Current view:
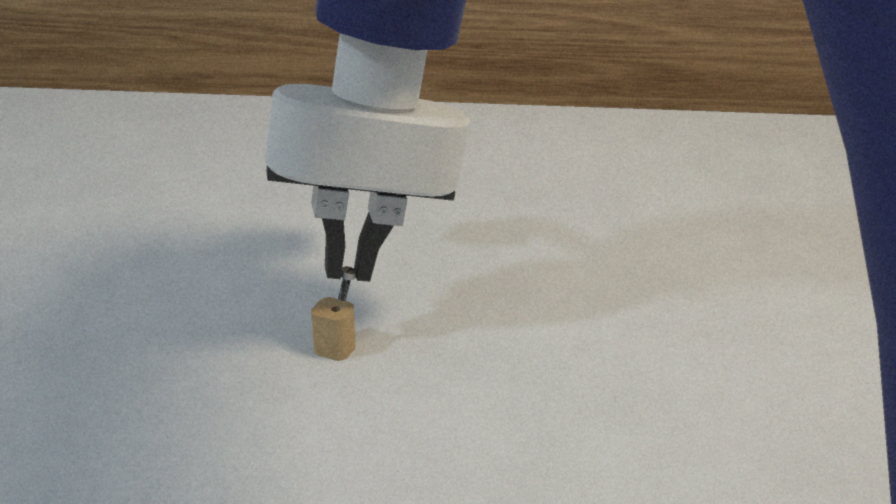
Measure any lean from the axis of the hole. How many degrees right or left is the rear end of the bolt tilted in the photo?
15° right.
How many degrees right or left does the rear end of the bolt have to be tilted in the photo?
15° left.
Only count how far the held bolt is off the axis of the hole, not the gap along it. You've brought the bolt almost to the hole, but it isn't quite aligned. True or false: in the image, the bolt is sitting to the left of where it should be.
False
